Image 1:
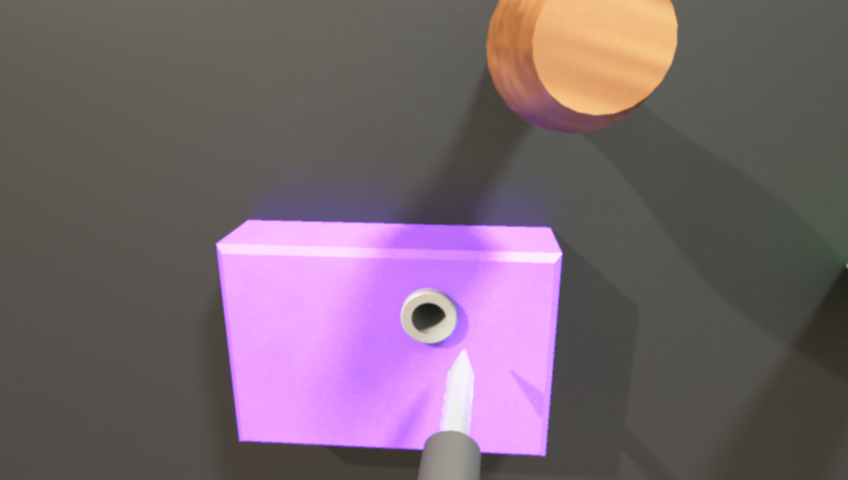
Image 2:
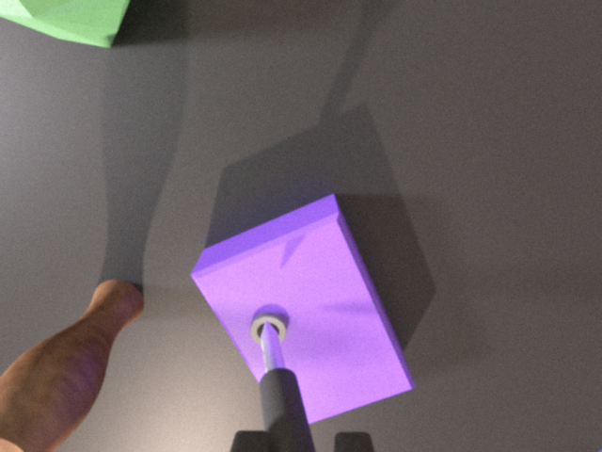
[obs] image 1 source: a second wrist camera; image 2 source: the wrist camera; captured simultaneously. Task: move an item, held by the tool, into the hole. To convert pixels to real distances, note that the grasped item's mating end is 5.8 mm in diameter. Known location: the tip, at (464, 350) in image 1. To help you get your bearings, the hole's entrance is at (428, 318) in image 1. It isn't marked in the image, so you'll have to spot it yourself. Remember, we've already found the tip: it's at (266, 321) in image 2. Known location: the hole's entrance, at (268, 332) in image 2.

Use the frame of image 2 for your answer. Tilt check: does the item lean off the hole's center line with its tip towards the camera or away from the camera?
away

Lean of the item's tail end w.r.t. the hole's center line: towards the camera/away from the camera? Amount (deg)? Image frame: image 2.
towards, 2 deg

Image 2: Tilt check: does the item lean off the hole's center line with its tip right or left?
left

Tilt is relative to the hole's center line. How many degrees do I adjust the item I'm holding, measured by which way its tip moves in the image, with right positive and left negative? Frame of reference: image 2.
10°

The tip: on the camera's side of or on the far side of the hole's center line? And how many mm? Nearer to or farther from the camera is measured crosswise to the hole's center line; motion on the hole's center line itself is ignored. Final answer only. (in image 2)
camera's side, 10 mm
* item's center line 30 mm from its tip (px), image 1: (451, 451)
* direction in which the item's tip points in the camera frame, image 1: [0.13, -0.47, 0.87]
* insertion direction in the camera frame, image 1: [0.07, -0.31, 0.95]
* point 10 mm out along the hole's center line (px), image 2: (266, 349)
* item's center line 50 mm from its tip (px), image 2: (290, 445)
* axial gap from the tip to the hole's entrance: 7 mm
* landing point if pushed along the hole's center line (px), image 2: (268, 309)
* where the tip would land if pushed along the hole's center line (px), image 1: (464, 336)
